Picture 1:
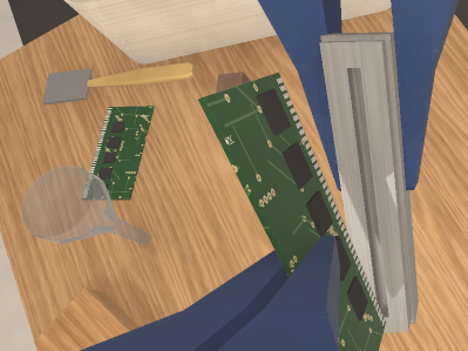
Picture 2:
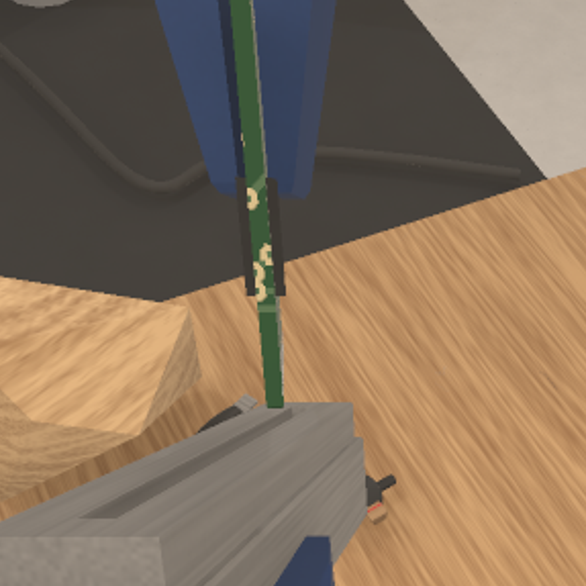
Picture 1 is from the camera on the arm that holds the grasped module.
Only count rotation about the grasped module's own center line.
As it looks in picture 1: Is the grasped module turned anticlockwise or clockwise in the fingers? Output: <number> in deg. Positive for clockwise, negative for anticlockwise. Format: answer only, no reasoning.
-14
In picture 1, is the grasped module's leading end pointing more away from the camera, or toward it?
away
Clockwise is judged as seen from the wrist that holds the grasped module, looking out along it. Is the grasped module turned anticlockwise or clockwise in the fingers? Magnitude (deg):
14° anticlockwise
